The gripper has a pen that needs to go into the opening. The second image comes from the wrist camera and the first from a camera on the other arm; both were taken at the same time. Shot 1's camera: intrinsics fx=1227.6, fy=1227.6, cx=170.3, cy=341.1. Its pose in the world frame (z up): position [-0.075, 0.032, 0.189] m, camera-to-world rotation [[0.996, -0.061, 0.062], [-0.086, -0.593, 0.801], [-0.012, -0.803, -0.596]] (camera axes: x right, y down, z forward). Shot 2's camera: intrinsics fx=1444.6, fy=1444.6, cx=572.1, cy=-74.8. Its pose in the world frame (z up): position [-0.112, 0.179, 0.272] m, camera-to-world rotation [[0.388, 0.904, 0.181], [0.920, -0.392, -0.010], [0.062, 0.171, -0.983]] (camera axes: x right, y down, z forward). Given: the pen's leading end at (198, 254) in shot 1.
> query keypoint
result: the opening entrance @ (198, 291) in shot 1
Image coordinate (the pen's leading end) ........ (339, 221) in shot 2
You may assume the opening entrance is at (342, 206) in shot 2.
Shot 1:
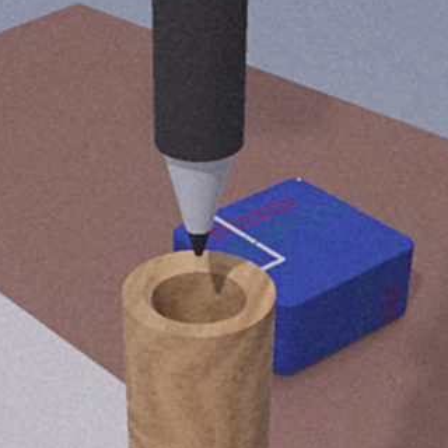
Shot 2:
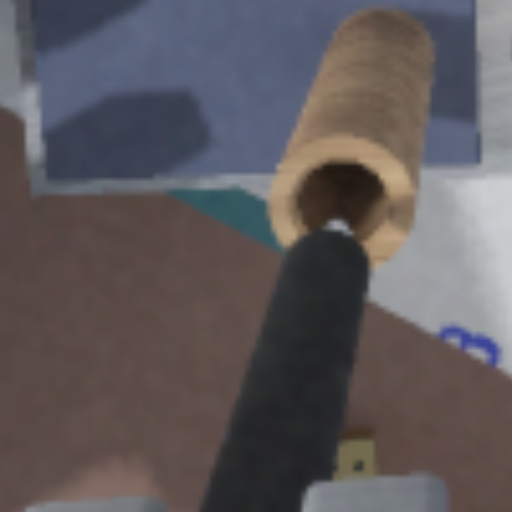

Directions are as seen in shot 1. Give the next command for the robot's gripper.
It's lined up and straight, so slide it straight in.
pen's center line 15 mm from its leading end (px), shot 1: (199, 125)
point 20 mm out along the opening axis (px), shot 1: (198, 122)
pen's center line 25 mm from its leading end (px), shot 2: (313, 321)
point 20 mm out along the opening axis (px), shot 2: (323, 278)
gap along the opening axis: 4.6 mm
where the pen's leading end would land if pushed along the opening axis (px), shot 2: (343, 205)
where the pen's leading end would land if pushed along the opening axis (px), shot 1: (198, 290)

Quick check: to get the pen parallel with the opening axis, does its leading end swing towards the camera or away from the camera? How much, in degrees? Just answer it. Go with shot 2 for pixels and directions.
0 degrees

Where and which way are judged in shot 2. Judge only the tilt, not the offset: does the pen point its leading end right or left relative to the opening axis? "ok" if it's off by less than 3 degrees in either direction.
ok
